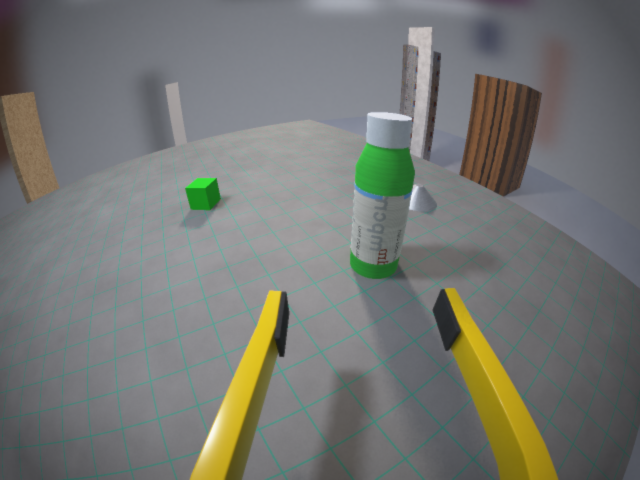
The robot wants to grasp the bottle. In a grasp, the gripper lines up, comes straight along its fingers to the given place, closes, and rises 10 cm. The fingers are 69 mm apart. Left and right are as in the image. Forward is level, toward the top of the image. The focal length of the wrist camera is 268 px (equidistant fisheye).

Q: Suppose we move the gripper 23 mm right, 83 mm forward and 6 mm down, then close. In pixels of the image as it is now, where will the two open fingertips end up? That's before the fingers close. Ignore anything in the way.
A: [333, 217] and [426, 218]

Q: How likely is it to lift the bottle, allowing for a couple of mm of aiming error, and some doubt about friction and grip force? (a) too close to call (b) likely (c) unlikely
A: b

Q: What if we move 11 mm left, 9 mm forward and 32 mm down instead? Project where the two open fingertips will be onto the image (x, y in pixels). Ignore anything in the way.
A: [275, 326] and [397, 326]

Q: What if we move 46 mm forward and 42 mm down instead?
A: [299, 291] and [399, 290]

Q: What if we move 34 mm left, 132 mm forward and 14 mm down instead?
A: [266, 197] and [344, 197]

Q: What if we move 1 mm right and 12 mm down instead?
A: [292, 318] and [430, 315]

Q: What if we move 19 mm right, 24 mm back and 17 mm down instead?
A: [330, 368] and [472, 356]

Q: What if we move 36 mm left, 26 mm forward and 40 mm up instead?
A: [209, 197] and [361, 195]

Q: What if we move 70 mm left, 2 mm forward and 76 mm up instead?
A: [100, 152] and [264, 126]
